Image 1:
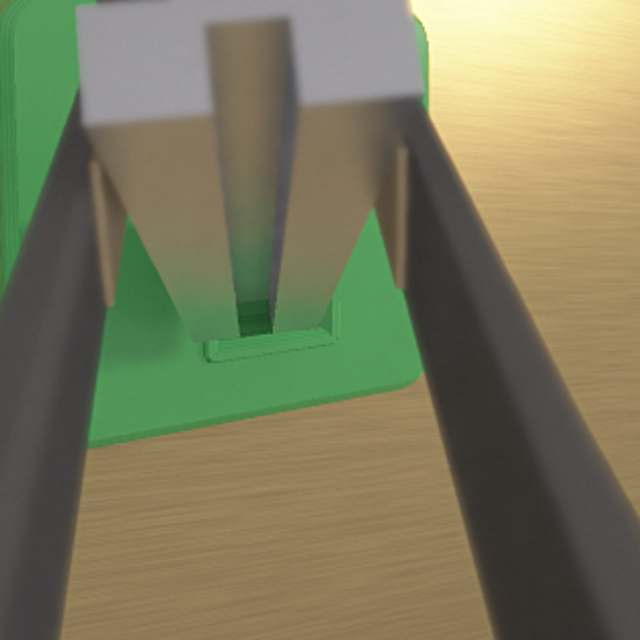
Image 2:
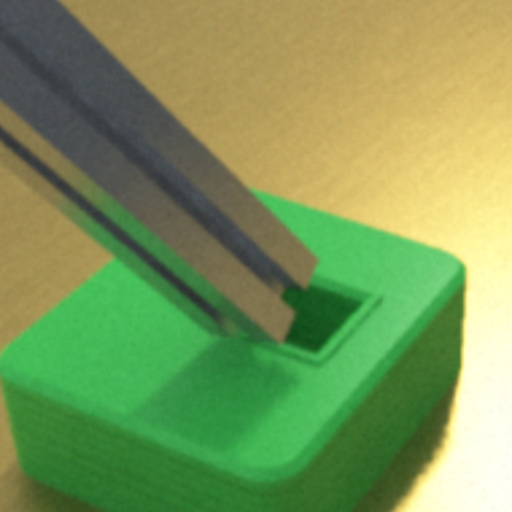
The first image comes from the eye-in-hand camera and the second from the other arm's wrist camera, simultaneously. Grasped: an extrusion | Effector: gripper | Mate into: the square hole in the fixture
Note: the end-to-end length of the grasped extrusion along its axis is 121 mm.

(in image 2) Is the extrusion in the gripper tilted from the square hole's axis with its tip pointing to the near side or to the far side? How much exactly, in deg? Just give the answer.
Far side, 15°
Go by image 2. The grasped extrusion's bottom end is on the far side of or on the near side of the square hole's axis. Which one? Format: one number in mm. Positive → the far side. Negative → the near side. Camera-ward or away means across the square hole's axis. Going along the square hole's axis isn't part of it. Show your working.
Image 2: tip at (263, 297), square hole at (299, 307)
Image 1: tip at (249, 274), square hole at (274, 276)
Let g be the gap along the axis, d the offset away from image 2's camera, and s the offset to the right in image 2
s ≈ -7.3 mm
In image 2 it looks 2.4 mm out along the axis: 0.79 g + 0.61 d + 0.01 s = 2.4
In image 1 it looks 0.5 mm across the axis (down is positive): -0.76 d + 0.64 s = 0.5
Solving: g = 8.4 mm, d = -6.8 mm
Answer: -6.8
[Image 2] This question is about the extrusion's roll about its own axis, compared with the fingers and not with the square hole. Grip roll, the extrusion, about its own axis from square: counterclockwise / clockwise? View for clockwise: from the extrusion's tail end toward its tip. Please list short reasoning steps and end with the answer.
Across its tip, its midline runs from (244, 339) to (282, 255)
Square in the fingers, that would run from (242, 339) to (284, 255)
So it's rolled about 3° counterclockwise
Answer: Counterclockwise
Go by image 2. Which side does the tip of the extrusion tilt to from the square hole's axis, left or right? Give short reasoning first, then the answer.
Tip at (263, 297)
50 mm back along its center line: (109, 158)
If it were straight, that would be at (249, 79)
The difference has a component of 142.7 px left
At about 5.58 px/mm, that's 142.7 / 5.58 = 25.6 mm
Its tail end leans asin(25.6 / 50) = 31° that way, so its tip points right
Answer: Right
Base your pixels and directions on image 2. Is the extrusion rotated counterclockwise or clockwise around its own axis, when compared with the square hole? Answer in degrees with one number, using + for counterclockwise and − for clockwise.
0
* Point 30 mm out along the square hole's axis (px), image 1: (376, 297)
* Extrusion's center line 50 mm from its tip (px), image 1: (247, 207)
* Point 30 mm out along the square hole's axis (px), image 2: (293, 188)
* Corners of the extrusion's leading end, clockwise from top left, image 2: (247, 252), (319, 259), (281, 345), (209, 334)
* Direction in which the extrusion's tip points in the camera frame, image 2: [0.48, 0.48, 0.73]
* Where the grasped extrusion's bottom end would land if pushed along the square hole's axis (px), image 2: (265, 329)
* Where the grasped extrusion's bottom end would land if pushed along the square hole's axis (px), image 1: (225, 269)
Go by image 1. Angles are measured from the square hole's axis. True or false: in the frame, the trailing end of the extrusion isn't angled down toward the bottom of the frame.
True
